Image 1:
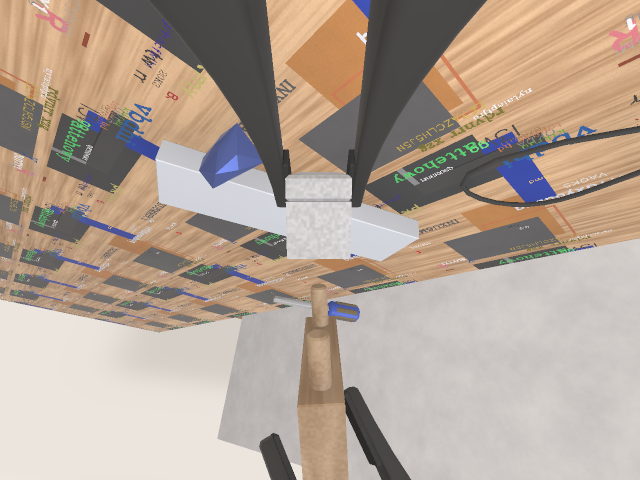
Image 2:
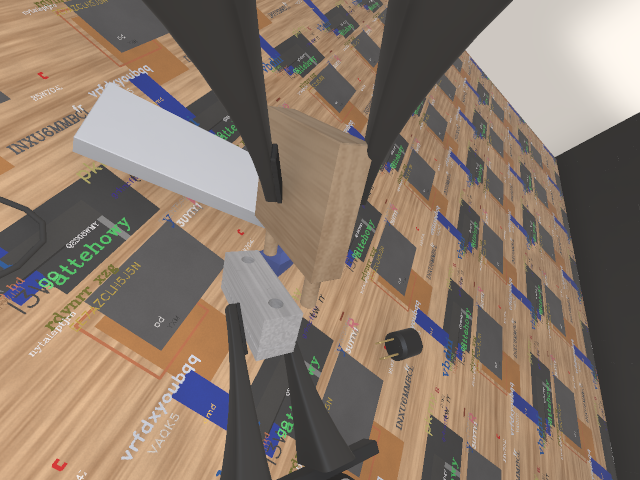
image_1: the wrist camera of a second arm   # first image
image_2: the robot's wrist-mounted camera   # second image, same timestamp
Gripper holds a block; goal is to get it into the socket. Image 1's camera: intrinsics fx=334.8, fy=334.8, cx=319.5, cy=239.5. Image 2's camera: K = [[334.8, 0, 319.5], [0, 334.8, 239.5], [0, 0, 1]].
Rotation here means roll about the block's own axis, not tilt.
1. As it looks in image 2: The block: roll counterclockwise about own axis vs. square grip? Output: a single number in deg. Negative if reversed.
+30.2
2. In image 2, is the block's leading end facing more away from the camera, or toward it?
Away
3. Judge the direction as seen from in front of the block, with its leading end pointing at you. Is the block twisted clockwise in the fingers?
Yes
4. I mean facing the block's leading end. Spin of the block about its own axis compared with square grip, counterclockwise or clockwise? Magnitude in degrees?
30.2° clockwise
